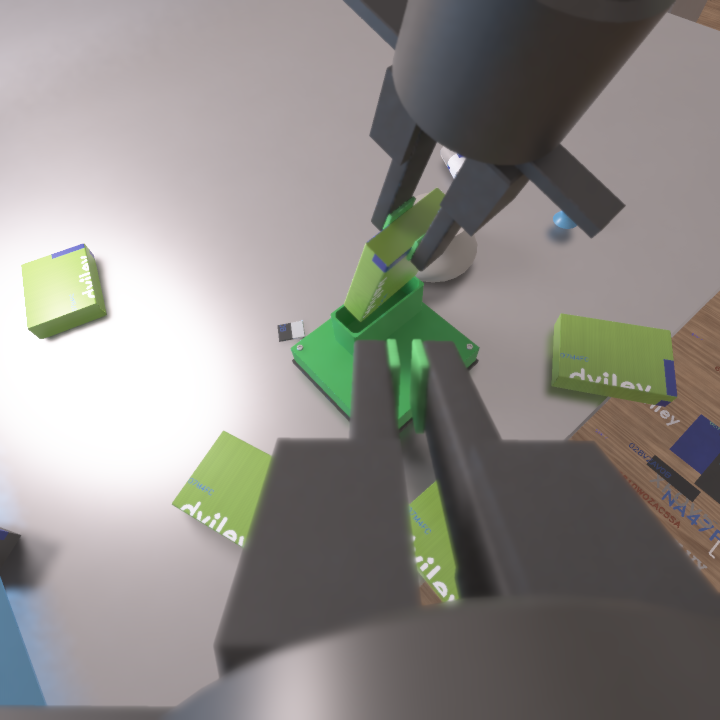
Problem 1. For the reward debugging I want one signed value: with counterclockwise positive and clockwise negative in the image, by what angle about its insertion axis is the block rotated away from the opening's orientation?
3°

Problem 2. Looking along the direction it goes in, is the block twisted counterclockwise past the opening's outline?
Yes.

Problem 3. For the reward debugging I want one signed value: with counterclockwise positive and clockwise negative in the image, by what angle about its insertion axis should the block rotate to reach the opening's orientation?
-3°

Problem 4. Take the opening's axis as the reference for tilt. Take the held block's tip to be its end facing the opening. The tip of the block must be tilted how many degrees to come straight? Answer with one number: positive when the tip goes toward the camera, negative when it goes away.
+14°

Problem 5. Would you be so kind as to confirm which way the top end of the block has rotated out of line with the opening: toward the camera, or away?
Toward

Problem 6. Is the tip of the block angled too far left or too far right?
Too far left

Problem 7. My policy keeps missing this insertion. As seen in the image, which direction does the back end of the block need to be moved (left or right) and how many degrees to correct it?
Left, 13 degrees

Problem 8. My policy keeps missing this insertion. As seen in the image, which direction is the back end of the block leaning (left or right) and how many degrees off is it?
Right, 13 degrees

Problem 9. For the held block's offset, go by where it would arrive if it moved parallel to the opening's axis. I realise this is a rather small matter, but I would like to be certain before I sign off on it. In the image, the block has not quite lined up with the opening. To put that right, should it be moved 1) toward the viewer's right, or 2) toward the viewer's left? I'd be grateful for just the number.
2

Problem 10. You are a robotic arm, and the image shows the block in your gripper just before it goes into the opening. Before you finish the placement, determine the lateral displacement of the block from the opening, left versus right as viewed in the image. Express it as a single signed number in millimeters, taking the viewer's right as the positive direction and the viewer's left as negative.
+2.5 mm
